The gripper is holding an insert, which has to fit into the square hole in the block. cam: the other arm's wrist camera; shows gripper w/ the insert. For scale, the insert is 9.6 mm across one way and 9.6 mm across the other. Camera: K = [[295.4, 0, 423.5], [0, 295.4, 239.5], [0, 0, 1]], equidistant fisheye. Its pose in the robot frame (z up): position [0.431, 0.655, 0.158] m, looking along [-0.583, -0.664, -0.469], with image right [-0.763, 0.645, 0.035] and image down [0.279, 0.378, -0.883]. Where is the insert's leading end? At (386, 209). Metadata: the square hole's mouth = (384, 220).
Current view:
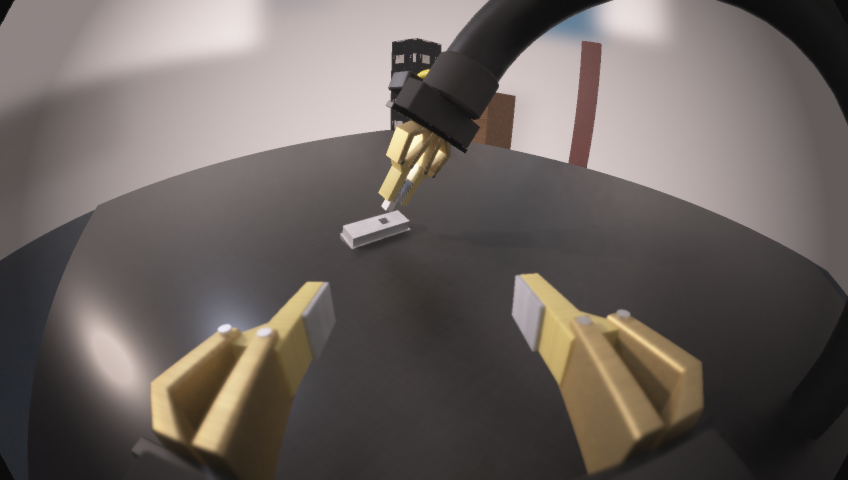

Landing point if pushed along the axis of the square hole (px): (384, 221)
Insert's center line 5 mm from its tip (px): (388, 205)
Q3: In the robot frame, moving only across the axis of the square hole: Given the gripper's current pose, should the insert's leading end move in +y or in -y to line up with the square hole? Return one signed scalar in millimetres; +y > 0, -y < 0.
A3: -1.4
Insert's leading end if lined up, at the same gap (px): (385, 208)
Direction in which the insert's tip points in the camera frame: [-0.50, 0.81, 0.29]
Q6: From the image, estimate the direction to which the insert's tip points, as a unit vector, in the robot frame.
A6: [0.44, -0.21, -0.87]
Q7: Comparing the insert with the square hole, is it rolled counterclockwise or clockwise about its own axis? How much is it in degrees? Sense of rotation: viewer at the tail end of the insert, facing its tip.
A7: Hard to tell from this view: somewhere between 42 degrees clockwise and 7 degrees counterclockwise. I'd look again from closer, or from another side.
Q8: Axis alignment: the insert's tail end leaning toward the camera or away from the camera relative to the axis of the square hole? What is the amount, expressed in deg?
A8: Unclear from this view: probably between 8 degrees away and 44 degrees away. I'd look again from closer, or from another side.
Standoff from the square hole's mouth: 17.4 mm
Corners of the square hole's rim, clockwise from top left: (377, 219), (385, 217), (390, 222), (382, 224)
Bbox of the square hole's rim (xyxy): [377, 217, 390, 224]
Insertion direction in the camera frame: [-0.18, 0.77, 0.61]
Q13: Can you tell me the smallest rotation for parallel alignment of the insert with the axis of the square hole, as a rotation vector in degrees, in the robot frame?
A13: [0, 25, -6]
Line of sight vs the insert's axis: 74 degrees
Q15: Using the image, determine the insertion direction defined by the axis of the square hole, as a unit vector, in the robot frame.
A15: [0.00, -0.23, -0.97]
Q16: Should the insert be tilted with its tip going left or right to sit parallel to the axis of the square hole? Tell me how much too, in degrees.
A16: Unclear from this view: somewhere between 15 degrees right and 46 degrees right. A closer look or another angle would help.
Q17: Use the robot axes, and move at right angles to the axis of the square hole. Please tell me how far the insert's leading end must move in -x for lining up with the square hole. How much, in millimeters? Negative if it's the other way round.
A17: 0.1
